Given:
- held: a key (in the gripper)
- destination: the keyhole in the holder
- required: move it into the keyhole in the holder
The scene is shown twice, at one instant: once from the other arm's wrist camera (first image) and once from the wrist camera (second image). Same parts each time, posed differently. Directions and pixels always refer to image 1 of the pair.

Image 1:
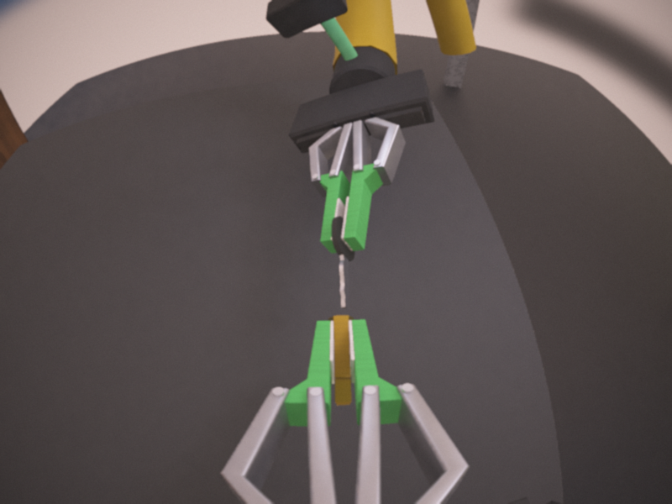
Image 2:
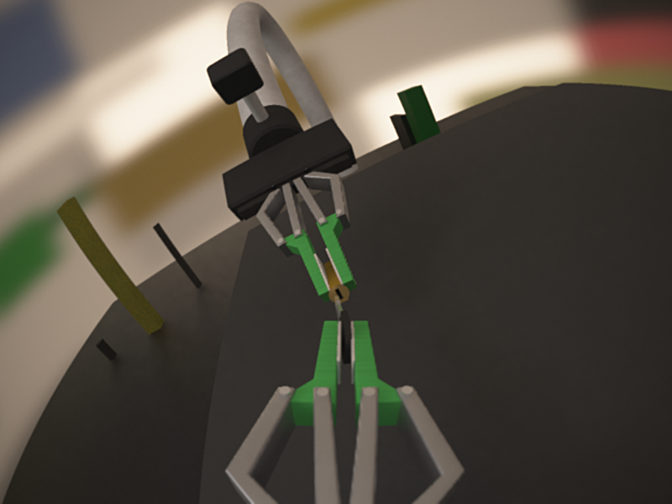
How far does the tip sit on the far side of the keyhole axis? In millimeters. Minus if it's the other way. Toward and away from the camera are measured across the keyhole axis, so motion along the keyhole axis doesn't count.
-1.6
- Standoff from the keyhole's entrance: 6.4 mm

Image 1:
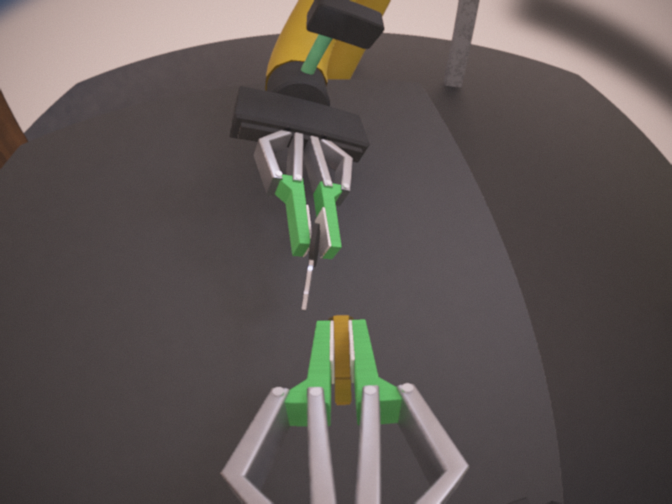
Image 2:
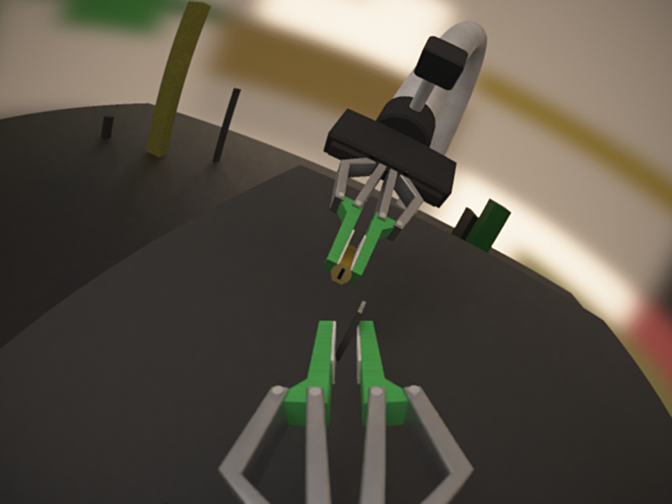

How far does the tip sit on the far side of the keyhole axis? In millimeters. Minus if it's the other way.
9.8
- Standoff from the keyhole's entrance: 8.9 mm

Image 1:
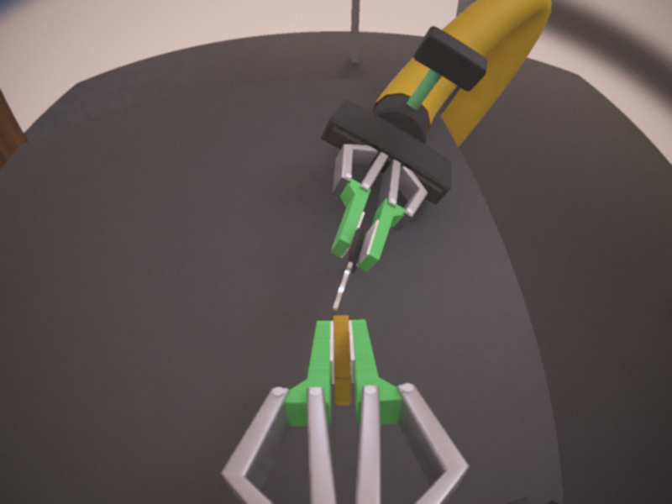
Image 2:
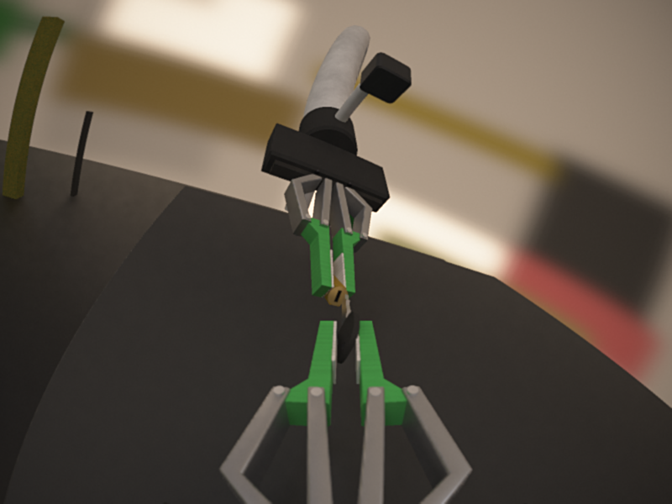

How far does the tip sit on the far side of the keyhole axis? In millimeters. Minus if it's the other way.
-3.0
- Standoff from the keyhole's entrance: 5.1 mm

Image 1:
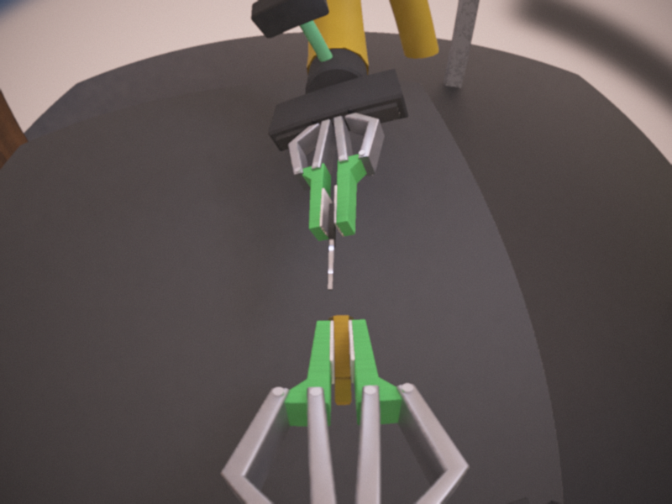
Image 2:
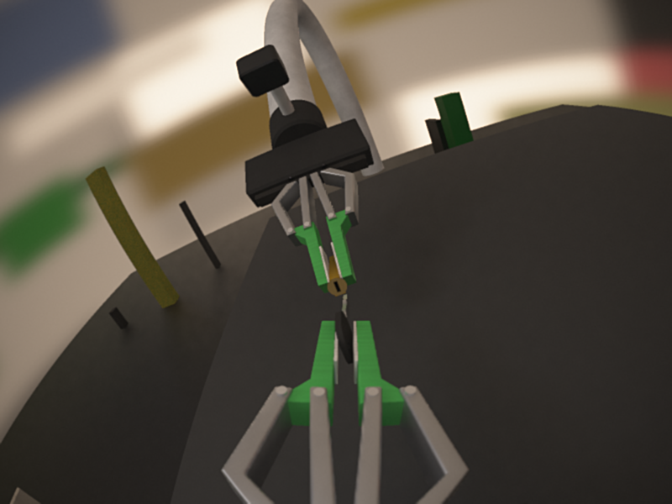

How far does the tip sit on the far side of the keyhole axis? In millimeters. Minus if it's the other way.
0.2
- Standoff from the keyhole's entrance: 18.4 mm
